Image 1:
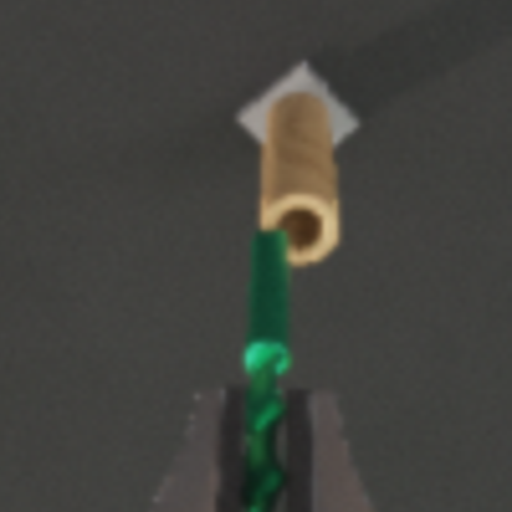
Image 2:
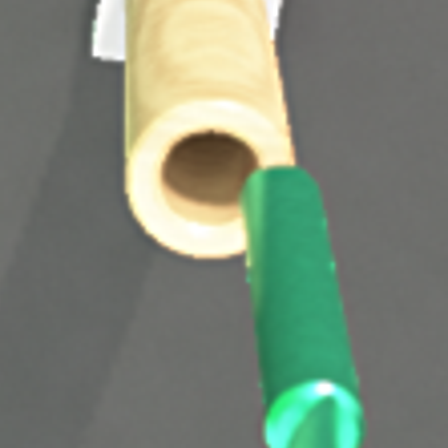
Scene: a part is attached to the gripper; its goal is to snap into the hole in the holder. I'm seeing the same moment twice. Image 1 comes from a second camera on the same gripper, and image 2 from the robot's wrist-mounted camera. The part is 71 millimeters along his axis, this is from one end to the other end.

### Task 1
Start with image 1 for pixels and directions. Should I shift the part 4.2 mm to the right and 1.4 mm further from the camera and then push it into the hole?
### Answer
Yes. It's already straight, so go ahead.
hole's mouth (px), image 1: [299, 230]
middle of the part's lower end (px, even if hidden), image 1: [270, 241]
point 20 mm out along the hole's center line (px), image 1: [300, 297]
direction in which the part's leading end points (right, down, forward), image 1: [-0.01, -0.53, 0.85]
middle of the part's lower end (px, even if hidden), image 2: [280, 198]
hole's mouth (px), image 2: [211, 181]
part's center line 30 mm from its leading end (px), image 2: [313, 416]
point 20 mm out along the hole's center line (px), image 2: [223, 309]
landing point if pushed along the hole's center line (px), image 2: [274, 159]
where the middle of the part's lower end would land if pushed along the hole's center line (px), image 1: [270, 221]
